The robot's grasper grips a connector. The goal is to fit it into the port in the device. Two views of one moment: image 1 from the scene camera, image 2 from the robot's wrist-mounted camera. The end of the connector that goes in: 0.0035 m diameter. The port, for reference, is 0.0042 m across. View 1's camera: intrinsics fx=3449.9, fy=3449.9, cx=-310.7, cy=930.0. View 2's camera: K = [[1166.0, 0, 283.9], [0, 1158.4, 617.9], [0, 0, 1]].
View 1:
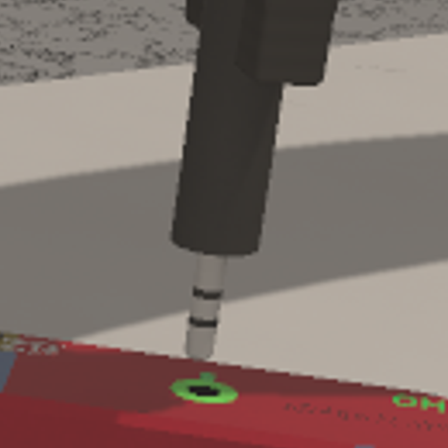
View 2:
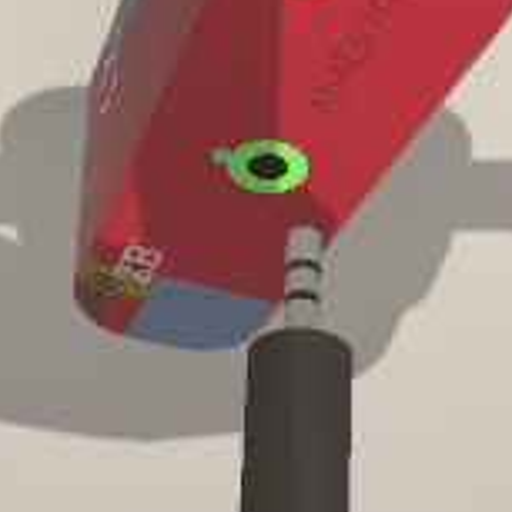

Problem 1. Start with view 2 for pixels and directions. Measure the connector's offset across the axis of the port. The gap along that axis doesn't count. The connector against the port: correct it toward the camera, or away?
toward the camera
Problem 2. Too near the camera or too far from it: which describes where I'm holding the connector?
Too far from it.
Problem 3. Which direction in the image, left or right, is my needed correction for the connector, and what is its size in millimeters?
Left, 3.9 mm
